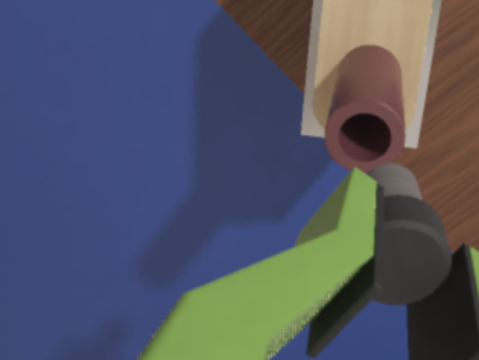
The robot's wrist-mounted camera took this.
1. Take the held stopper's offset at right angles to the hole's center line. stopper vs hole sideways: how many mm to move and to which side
6.1 mm, left
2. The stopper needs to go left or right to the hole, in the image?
Left
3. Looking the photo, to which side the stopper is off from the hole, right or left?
Right
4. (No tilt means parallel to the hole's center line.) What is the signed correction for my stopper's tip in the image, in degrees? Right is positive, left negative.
4°
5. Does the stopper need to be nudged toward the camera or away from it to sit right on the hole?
Away from it
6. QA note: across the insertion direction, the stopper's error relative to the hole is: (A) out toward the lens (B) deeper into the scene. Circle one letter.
A
